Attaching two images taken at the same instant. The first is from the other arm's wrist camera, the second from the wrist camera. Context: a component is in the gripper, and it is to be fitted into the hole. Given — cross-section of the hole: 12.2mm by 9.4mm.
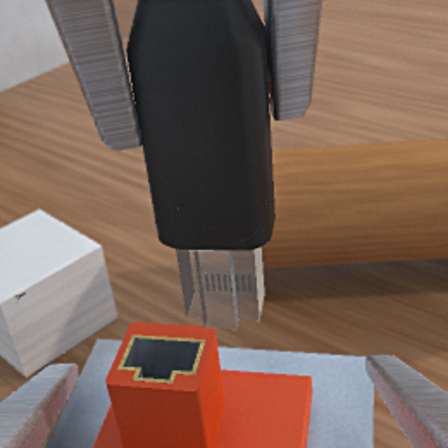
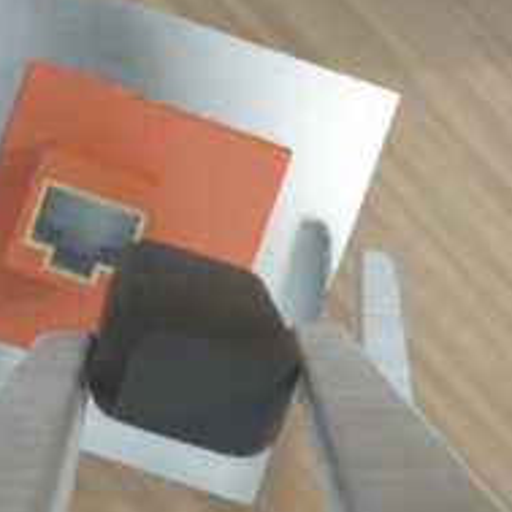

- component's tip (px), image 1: (226, 306)
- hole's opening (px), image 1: (162, 354)
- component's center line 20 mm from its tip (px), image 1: (214, 199)
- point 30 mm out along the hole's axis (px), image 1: (134, 208)
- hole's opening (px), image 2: (85, 228)
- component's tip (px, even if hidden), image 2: (180, 279)
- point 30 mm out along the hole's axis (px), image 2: (72, 269)
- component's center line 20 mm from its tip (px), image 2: (186, 315)
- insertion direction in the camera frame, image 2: [-0.05, -0.04, 1.00]
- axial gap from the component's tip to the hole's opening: 11.9 mm
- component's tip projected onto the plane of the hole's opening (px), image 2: (177, 262)
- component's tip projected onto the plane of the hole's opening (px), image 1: (232, 360)
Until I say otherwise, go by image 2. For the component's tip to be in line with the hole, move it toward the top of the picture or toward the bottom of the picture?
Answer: up
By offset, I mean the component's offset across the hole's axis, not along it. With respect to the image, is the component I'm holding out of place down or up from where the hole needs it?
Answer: down
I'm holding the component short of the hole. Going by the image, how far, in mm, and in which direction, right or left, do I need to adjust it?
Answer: 11.6 mm, left
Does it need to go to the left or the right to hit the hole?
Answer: left
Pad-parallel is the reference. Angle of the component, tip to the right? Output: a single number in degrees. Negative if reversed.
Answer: -2
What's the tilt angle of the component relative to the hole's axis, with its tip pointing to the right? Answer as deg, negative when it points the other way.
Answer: 0
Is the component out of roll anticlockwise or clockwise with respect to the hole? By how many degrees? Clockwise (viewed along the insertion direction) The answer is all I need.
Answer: 1° anticlockwise
